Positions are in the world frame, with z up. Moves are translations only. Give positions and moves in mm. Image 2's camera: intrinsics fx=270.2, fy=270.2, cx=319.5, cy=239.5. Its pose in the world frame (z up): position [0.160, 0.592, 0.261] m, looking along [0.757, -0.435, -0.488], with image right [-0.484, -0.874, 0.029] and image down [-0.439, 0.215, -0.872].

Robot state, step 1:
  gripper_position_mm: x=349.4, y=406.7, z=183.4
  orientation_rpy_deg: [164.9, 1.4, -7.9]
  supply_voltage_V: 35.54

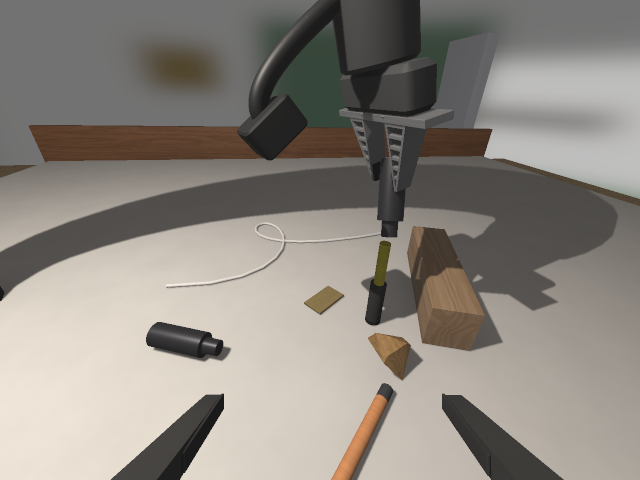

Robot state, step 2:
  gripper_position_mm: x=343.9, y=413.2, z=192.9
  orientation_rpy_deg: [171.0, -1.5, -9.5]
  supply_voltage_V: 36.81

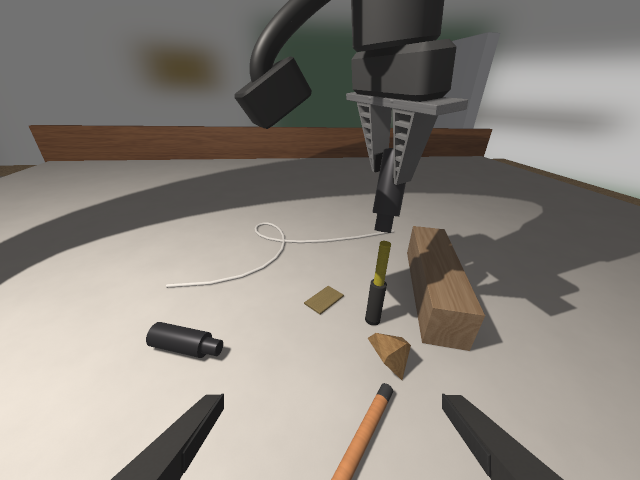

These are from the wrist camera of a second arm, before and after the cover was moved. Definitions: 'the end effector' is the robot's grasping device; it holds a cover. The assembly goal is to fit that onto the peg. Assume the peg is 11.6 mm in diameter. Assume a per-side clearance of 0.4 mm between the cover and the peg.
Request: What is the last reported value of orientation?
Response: [171.0, -1.5, -9.5]
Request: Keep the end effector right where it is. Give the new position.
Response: x=343.9, y=413.2, z=192.9
